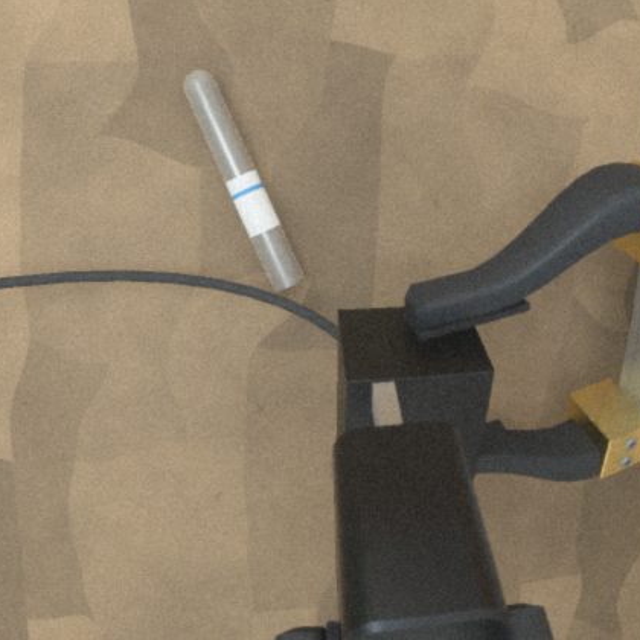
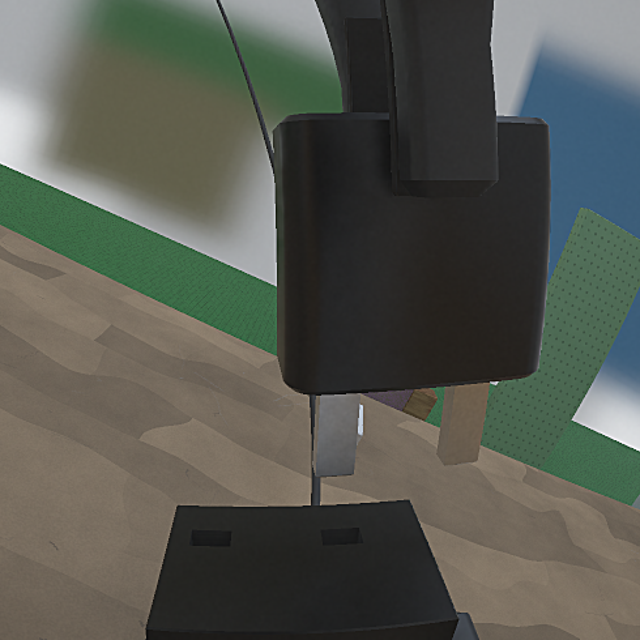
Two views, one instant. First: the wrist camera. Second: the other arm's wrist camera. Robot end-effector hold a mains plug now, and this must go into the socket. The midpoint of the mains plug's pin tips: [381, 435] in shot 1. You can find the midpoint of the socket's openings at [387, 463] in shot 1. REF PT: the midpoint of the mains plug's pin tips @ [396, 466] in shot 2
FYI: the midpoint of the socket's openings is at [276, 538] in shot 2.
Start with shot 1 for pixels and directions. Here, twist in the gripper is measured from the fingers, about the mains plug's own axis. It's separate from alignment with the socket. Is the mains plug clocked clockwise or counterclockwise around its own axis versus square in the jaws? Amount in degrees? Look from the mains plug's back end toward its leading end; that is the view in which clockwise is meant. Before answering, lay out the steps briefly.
Across its leading end, its midline runs from [371, 436] to [391, 434]
Square in the fingers, that would run from [371, 436] to [391, 434]
So it's rolled about 0°
Answer: 0 degrees

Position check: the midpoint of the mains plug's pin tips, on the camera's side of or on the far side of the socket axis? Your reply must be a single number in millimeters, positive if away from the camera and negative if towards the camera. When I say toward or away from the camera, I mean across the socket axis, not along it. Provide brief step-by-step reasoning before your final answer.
Shot 1: leading end at [381, 435], socket at [387, 463]
Shot 2: leading end at [396, 466], socket at [276, 538]
Let g be the gap along the axis, d the offset away from shot 1's camera, and s the offset to the right in shot 1
s ≈ -0.2 mm
In shot 1 it looks -5.8 mm out along the axis: 0.72 g + 0.69 d = -5.8
In shot 2 it looks 19.7 mm across the axis (right is positive): -0.97 d + 0.22 s = 19.7
Solving: g = 11.5 mm, d = -20.4 mm
Answer: -20.4

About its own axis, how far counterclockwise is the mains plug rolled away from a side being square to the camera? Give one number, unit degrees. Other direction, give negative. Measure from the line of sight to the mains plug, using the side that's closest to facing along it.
-7

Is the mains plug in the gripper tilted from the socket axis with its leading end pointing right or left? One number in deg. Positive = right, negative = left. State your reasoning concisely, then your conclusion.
Leading end at [381, 435]
30 mm back along its center line: [399, 555]
If it were straight, that would be at [400, 555]
The difference has a component of 0.5 px left
At about 6.15 px/mm, that's 0.5 / 6.15 = 0.1 mm
Its back end leans asin(0.1 / 30) = 0° that way
Answer: 0

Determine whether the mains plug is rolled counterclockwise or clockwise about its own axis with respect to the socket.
counterclockwise
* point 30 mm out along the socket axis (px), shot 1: [403, 566]
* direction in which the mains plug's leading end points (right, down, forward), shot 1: [0.05, -0.34, 0.94]
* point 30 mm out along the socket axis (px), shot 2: [282, 375]
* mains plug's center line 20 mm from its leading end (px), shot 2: [407, 354]
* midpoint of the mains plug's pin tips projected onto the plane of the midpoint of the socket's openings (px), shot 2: [388, 520]
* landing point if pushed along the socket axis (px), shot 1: [376, 400]
